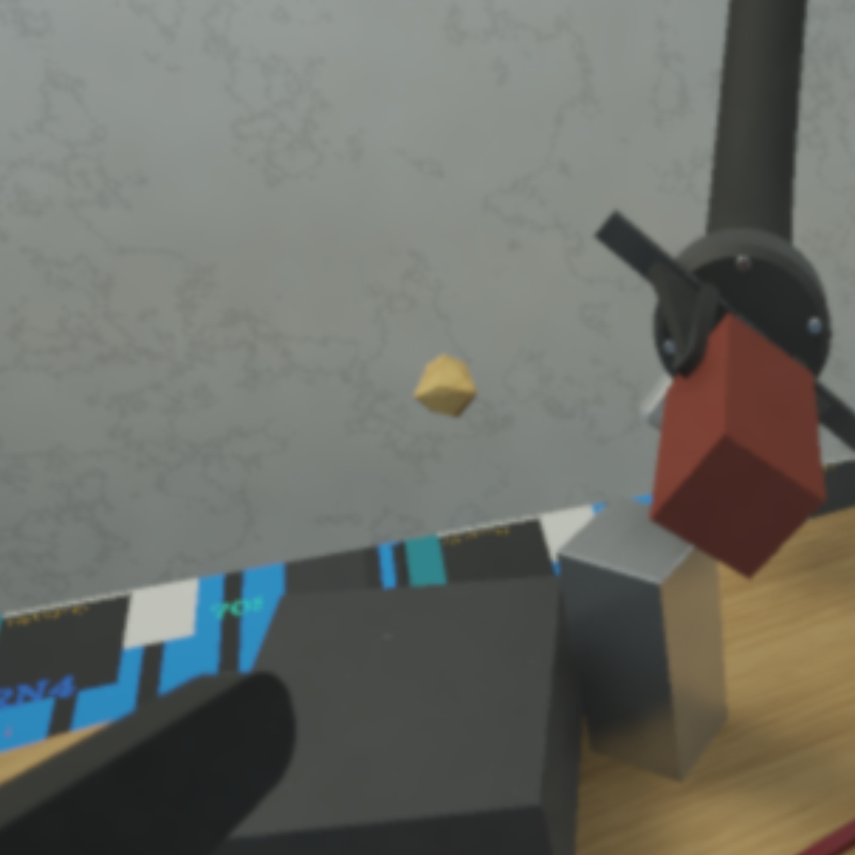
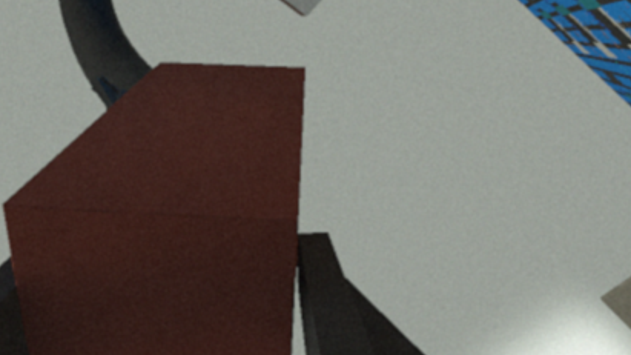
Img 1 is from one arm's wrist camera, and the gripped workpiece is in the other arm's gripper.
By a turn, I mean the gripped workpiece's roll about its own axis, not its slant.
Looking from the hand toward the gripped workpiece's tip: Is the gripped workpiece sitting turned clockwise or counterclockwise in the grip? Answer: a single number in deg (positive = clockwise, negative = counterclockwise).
3
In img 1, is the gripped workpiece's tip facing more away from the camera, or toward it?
toward
